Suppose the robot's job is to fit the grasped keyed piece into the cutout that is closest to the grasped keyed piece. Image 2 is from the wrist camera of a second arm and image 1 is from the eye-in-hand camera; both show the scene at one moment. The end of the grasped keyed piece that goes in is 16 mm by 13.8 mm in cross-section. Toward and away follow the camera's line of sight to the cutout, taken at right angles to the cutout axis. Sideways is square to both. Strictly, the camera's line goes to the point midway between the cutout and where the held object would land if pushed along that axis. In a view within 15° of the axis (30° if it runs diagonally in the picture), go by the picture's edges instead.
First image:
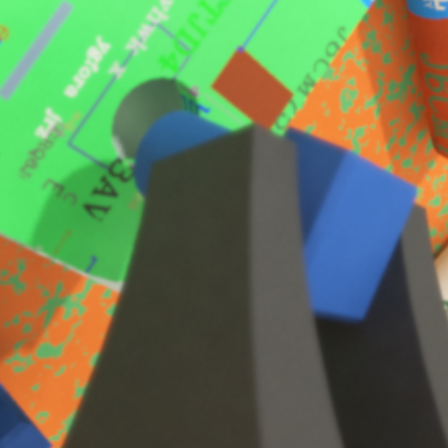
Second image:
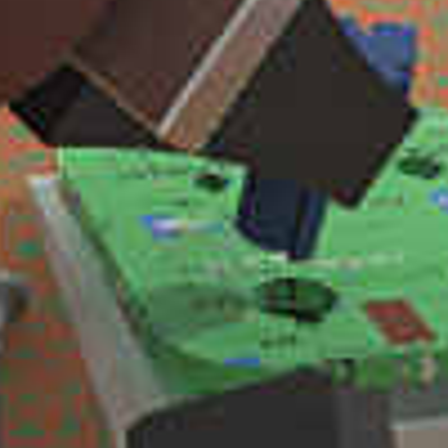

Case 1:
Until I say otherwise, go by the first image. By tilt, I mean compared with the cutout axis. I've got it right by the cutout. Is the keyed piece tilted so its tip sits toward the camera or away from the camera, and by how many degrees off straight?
Tip toward the camera, 11°
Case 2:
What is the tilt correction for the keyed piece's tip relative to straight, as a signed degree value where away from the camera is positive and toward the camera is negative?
+11°
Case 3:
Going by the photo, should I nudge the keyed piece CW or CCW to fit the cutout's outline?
Nudge it 10° CW.
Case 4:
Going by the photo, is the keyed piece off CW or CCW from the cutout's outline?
It's off 10° CCW.
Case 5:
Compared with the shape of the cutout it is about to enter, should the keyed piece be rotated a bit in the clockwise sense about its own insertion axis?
Yes
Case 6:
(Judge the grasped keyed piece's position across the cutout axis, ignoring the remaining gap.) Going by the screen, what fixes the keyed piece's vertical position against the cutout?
Bring it higher
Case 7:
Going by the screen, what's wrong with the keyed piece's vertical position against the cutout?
It's low
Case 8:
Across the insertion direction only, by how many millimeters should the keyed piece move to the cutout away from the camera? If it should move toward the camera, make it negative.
+3 mm
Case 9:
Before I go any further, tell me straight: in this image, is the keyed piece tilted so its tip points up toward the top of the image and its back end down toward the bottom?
No
